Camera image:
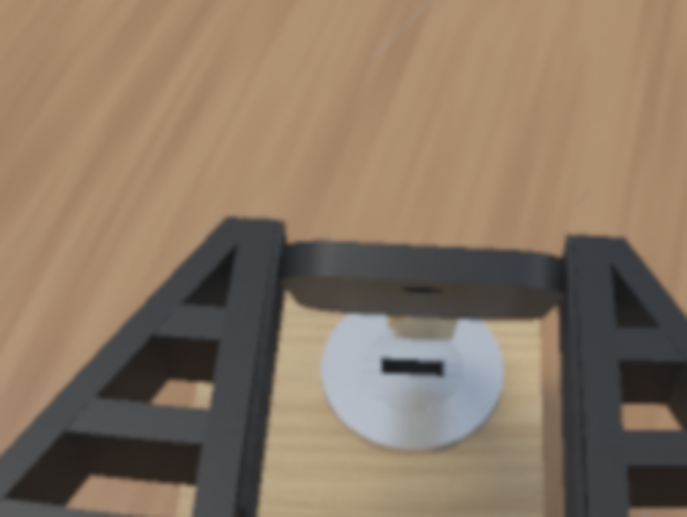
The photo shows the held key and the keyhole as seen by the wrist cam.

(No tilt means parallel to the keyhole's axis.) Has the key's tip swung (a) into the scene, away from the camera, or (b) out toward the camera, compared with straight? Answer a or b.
a
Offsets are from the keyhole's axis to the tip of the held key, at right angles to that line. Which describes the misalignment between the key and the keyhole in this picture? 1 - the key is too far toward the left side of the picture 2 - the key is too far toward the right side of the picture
2
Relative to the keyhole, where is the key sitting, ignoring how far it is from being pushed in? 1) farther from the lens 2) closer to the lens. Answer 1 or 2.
1
